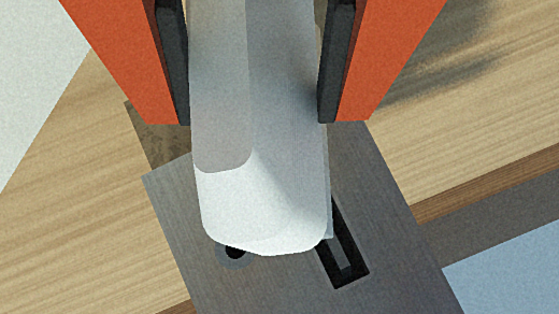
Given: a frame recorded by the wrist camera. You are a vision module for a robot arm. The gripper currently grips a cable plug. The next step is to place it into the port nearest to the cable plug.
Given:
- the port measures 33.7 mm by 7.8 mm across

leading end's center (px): (304, 135)
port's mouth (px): (317, 209)
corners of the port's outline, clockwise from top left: (267, 149), (301, 133), (370, 273), (334, 290)
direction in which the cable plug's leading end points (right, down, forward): [0.41, 0.07, 0.91]
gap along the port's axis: 36.1 mm
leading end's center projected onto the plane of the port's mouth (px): (324, 206)
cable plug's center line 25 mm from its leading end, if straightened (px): (281, 52)
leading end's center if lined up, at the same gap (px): (295, 139)

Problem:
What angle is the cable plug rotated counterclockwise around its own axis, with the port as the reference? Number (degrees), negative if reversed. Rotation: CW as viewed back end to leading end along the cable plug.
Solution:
-22.3

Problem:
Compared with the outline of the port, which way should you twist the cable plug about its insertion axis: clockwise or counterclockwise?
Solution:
Twist it counterclockwise.

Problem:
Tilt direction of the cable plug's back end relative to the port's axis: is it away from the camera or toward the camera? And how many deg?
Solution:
toward, 2.5°

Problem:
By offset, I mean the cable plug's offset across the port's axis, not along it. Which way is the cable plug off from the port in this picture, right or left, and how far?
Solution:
Right, 1.5 mm

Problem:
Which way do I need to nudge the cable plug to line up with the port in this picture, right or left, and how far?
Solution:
Left, 1.5 mm

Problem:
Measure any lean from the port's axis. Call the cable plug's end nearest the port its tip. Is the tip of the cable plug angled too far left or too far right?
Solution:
Too far right

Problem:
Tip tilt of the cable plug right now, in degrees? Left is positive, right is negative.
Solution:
-15.4°
